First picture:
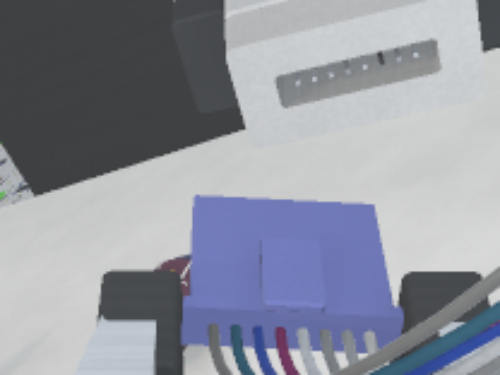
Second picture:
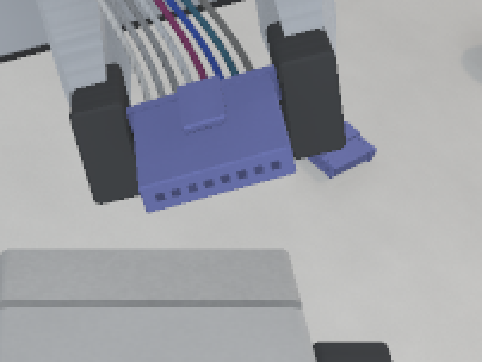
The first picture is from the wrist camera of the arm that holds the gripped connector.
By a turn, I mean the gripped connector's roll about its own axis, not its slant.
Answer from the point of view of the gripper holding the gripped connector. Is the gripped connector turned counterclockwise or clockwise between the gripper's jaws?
Clockwise
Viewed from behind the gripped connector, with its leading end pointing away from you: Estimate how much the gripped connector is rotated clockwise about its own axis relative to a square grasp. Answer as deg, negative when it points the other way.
3
